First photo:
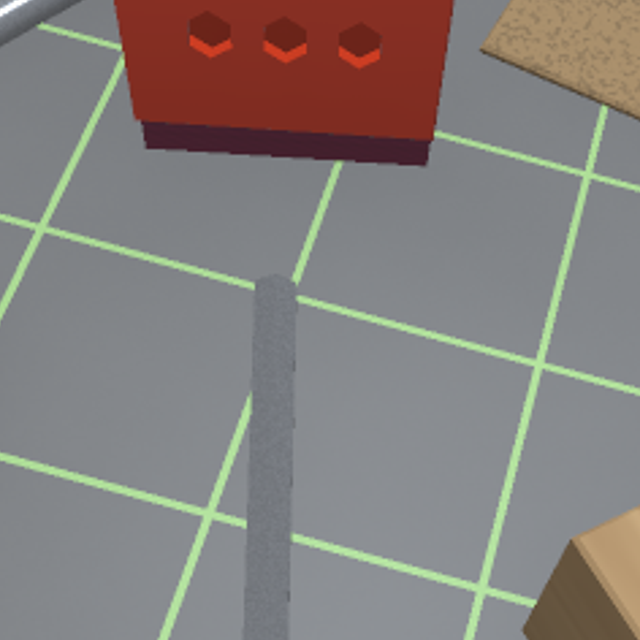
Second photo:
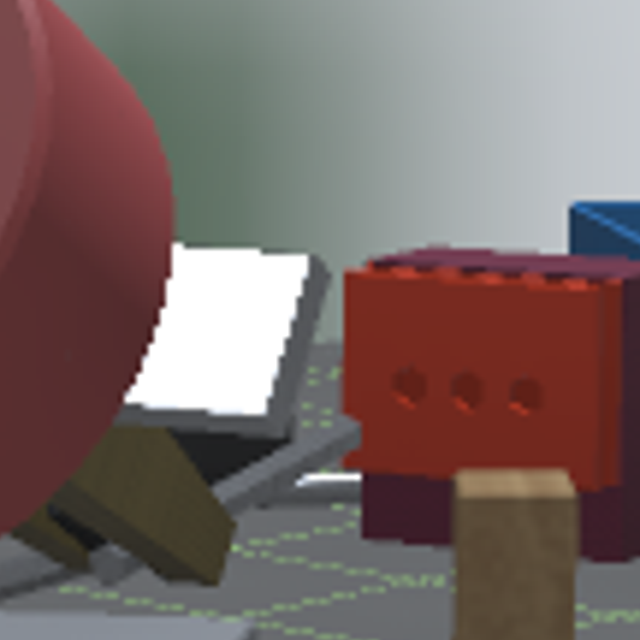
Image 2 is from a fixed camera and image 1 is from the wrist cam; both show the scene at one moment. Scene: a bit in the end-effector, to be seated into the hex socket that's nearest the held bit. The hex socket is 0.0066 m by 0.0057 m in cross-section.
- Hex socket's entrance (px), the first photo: (285, 40)
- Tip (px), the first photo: (276, 286)
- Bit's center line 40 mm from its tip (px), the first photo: (267, 594)
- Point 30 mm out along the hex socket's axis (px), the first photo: (279, 214)
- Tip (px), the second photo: (347, 433)
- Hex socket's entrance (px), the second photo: (467, 390)
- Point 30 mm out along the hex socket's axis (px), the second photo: (379, 415)
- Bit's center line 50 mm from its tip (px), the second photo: (178, 526)
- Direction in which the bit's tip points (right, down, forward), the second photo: [0.36, -0.19, 0.91]
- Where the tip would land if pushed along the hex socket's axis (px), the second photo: (466, 399)
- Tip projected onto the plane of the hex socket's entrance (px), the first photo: (284, 49)
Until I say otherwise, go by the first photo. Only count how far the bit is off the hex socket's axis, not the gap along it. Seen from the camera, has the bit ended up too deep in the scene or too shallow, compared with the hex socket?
Too deep
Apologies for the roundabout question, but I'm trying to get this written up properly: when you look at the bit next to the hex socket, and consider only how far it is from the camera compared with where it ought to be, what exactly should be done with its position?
Move it closer to the camera
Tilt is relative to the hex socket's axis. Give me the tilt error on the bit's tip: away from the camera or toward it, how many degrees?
Toward the camera, 7°
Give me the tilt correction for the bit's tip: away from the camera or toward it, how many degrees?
Away from the camera, 7°
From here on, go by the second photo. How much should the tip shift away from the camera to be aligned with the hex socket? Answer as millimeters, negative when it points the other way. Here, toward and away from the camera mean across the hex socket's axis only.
-1
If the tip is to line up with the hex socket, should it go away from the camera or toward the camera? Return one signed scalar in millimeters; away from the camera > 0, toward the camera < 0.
-1
